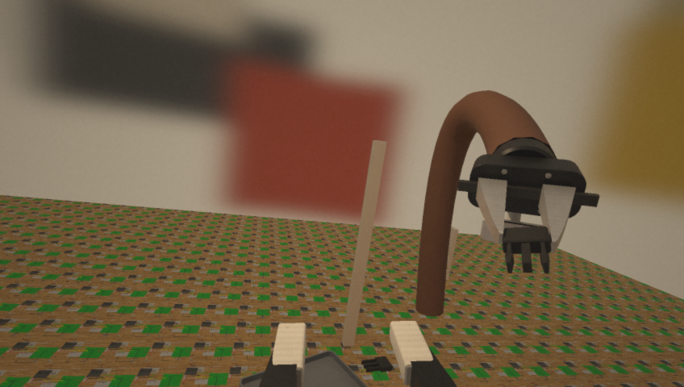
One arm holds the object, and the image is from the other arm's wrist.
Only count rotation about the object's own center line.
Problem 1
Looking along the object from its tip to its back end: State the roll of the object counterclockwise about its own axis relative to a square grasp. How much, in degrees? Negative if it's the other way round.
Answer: 14.1
